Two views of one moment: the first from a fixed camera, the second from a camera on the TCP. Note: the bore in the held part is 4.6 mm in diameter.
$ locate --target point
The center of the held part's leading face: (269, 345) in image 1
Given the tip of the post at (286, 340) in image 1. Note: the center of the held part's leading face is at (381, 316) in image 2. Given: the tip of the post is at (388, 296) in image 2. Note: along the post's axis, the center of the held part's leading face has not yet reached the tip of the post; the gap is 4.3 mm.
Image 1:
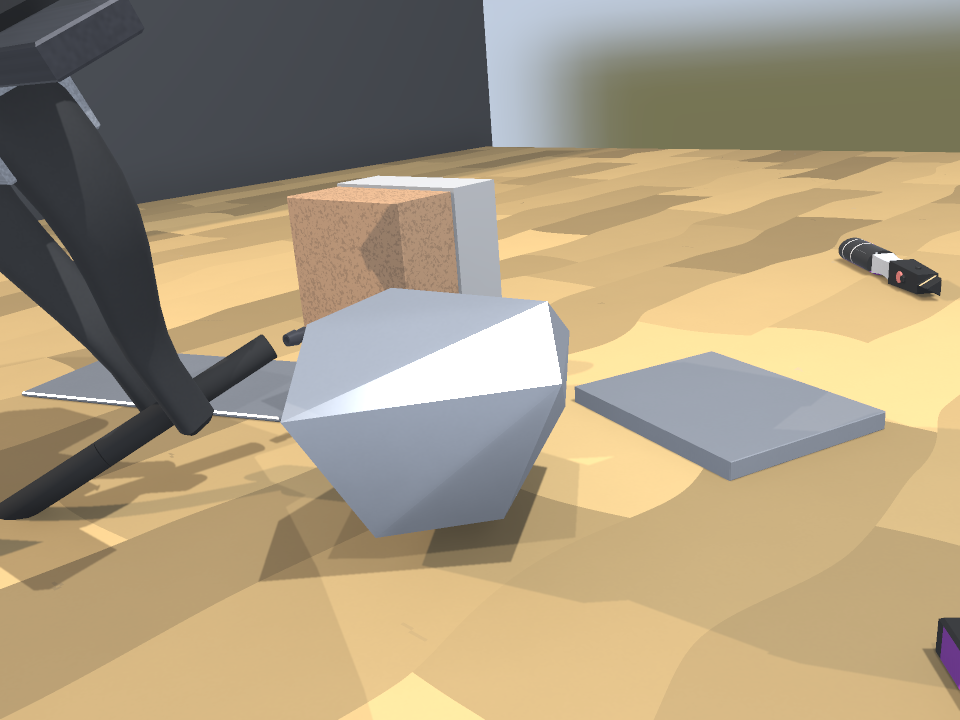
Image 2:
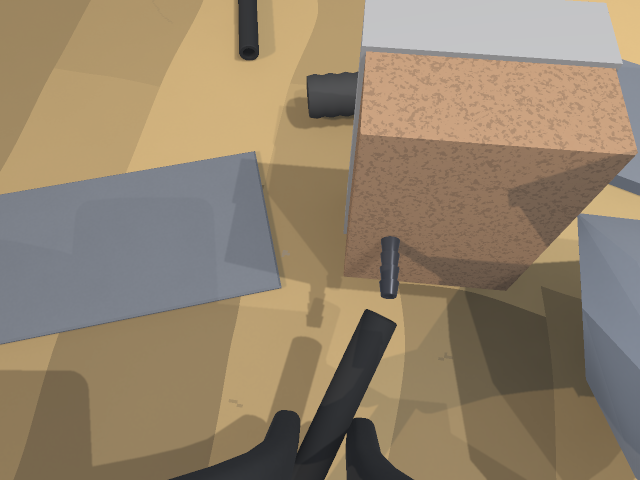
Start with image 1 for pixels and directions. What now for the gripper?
Tilt the held part's back end 15° toward the top of the picture and 28° to the near side, pivoting on its leading end. Shift the held part 1.3 mm to the near side. Then push it straight on.
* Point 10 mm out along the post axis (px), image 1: (254, 351)
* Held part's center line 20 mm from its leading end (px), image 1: (201, 389)
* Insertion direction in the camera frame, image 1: [0.65, -0.28, 0.71]
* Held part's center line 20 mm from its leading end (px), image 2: (339, 406)
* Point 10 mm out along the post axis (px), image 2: (387, 344)
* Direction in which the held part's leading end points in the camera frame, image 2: [0.43, -0.90, 0.03]
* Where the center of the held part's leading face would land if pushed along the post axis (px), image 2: (382, 296)
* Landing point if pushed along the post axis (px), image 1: (283, 340)
